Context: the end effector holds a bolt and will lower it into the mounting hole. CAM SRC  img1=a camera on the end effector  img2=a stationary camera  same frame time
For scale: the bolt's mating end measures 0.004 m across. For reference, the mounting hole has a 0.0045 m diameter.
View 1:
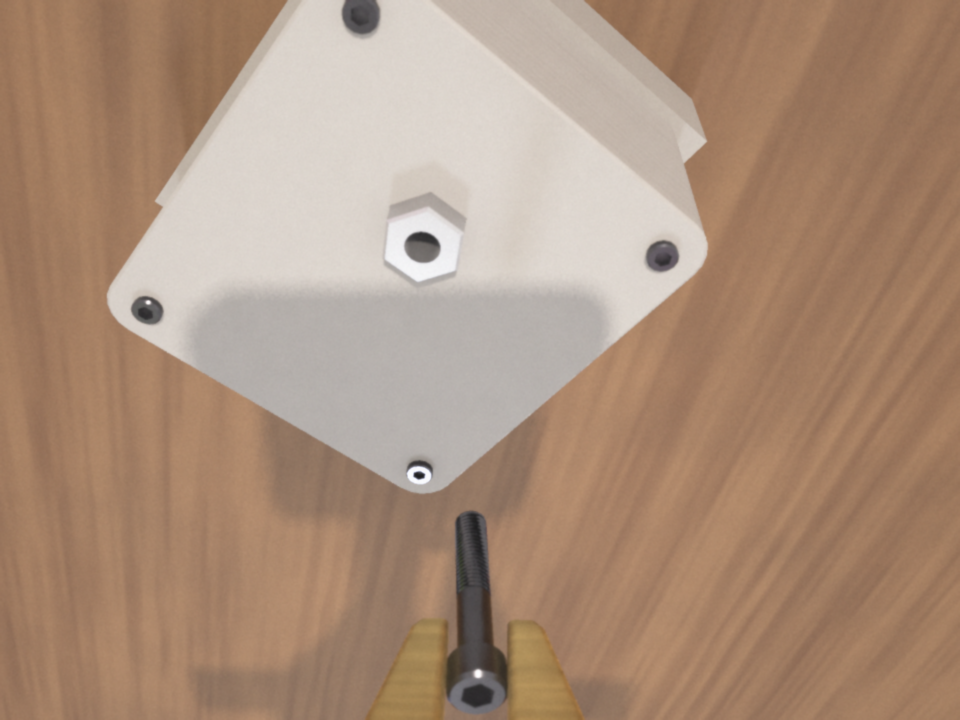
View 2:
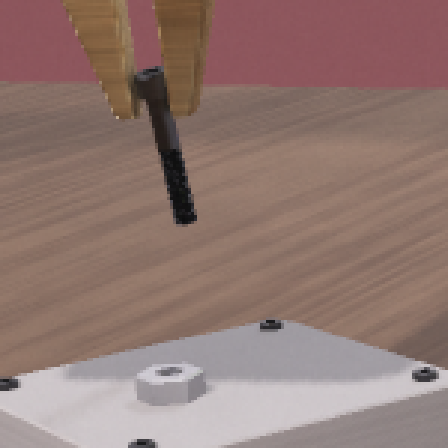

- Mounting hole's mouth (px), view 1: (422,247)
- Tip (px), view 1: (470,522)
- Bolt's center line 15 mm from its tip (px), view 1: (474,611)
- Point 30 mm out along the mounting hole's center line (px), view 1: (390,413)
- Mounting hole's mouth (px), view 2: (169,371)
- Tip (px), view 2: (186,221)
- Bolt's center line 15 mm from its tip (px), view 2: (166,136)
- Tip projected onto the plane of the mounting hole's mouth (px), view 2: (194,323)
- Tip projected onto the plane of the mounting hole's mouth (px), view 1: (477,426)
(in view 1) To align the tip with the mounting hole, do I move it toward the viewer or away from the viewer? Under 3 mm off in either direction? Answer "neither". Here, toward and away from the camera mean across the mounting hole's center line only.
Toward
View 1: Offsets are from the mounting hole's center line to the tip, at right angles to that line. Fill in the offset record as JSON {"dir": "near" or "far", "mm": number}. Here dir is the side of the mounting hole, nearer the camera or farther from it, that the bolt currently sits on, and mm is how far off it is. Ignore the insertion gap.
{"dir": "far", "mm": 27.7}
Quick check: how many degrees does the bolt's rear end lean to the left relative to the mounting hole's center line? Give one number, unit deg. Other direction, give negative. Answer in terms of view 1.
-4
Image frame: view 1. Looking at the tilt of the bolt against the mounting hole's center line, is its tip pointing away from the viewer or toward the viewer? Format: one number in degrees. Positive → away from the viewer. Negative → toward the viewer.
9
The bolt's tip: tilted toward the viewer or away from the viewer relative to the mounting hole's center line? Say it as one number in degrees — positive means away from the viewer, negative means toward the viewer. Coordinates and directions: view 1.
9
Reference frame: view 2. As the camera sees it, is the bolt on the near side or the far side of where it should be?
the far side
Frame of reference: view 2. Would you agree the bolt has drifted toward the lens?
No
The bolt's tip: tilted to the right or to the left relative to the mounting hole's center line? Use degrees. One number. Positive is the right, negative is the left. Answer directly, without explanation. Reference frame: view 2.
8
